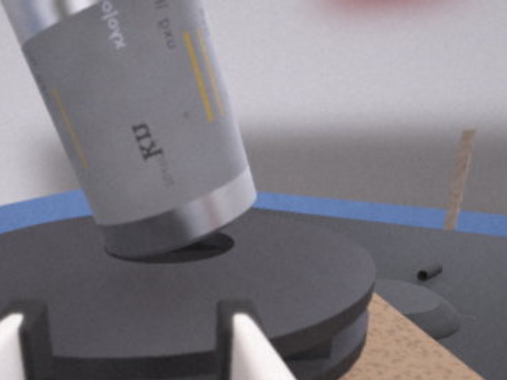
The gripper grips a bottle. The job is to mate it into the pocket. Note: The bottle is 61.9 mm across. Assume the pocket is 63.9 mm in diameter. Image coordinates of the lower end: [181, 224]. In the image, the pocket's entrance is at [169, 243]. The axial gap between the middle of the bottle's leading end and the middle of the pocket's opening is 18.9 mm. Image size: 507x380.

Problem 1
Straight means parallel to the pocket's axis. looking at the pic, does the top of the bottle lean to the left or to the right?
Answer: left
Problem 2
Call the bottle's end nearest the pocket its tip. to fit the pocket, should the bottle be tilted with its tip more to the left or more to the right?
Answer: left
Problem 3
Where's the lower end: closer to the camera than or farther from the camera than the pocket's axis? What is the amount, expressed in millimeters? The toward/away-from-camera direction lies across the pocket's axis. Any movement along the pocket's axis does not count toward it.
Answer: Unclear from this view: somewhere between 45.0 mm closer and 34.0 mm closer. I'd look again from closer, or from another side.
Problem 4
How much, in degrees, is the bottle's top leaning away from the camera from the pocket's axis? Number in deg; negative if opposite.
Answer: -2
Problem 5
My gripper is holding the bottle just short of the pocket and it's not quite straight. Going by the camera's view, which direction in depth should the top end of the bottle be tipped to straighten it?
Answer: Away from the camera
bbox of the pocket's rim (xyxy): [104, 227, 234, 263]
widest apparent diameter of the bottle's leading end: 147 px
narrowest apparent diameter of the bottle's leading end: 38 px
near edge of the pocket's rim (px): [169, 263]
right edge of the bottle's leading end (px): [251, 199]
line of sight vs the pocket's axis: 75°
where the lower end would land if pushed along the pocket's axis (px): [183, 270]
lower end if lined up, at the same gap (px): [167, 204]
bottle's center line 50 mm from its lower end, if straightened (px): [177, 83]
